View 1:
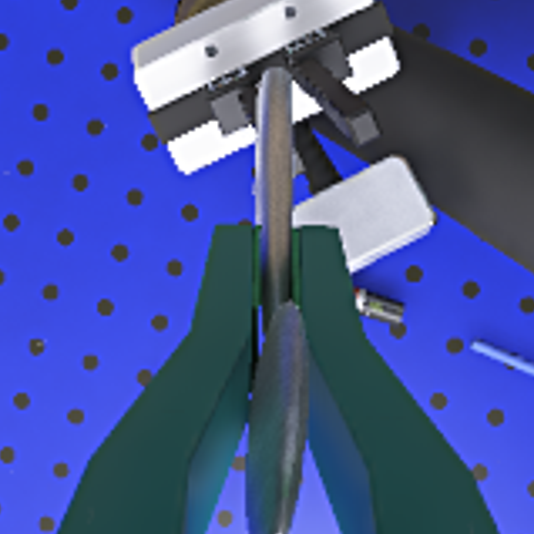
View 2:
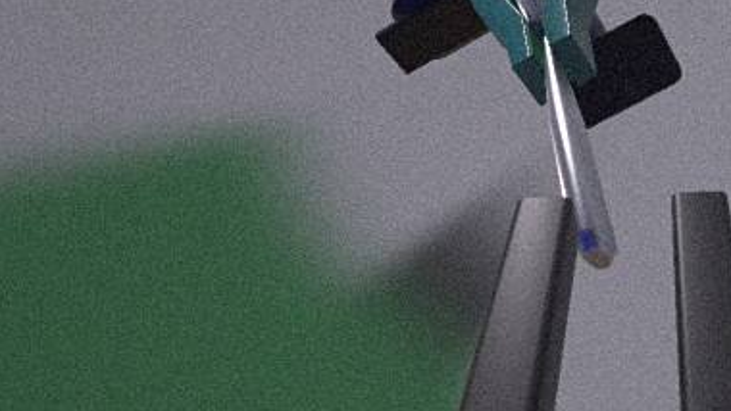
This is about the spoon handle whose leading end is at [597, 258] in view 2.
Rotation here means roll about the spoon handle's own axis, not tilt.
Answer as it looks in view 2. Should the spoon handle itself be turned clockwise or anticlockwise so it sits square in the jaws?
Clockwise
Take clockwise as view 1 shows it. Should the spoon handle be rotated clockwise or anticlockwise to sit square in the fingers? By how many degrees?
Anticlockwise, 11°
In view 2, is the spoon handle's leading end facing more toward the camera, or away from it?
Toward
